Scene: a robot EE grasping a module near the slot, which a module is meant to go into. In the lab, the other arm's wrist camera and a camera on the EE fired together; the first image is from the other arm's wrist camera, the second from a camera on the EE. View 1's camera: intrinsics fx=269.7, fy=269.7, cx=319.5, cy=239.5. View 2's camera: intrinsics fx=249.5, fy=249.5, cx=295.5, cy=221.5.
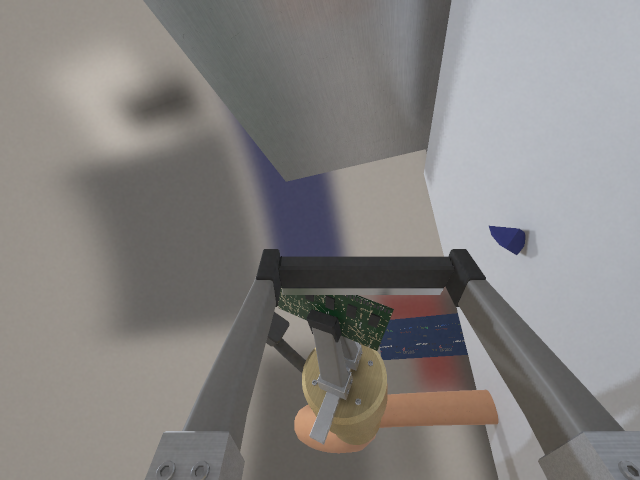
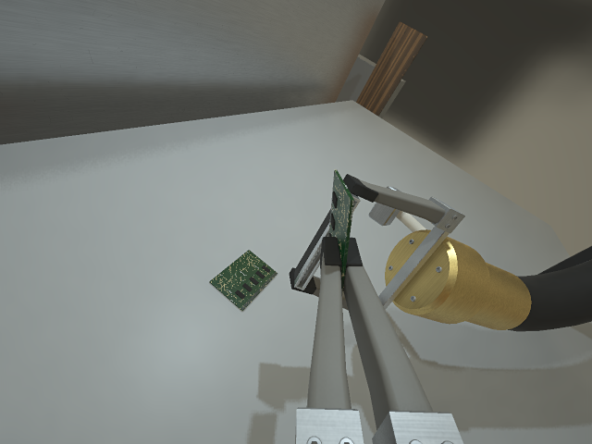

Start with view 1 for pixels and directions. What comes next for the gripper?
Twist the module 25° clockwise, as seen from its rear end. Move the module 18.9 mm right and 3.0 mm closer to the camera. Then slide it straight in.

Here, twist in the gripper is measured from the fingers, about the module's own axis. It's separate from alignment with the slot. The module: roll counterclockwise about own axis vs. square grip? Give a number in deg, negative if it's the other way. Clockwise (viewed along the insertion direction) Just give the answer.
0
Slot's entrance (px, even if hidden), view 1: [360, 288]
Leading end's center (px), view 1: [327, 284]
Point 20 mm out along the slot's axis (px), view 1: [356, 307]
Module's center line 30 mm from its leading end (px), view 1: [326, 310]
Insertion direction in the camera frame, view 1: [0.00, -0.69, -0.73]
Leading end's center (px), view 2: [330, 226]
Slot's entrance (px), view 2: [324, 247]
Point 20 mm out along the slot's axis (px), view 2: [327, 263]
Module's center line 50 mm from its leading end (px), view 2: [341, 270]
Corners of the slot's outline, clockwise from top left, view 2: [351, 199], [356, 202], [302, 287], [297, 285]
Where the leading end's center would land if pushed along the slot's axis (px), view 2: [329, 223]
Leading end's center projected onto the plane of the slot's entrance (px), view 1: [327, 279]

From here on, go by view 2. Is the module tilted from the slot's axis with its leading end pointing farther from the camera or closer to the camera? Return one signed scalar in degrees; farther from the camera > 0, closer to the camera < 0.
0

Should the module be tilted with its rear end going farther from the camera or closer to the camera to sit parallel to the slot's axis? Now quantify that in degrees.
0°
